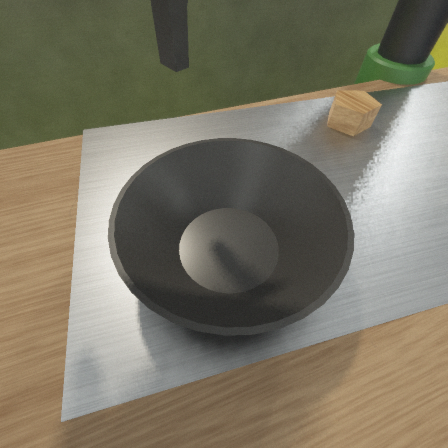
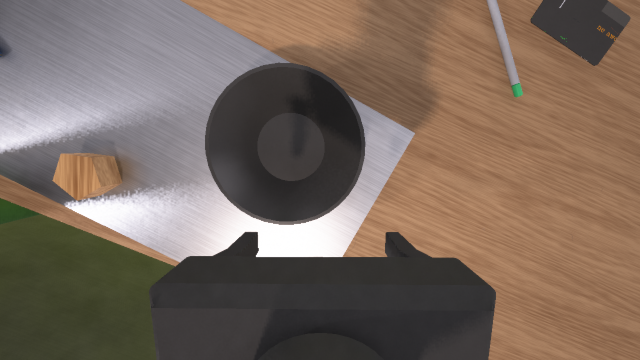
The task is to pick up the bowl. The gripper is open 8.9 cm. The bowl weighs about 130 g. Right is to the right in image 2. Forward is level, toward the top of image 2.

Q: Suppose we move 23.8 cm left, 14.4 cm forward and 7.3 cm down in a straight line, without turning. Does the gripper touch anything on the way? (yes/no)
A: no
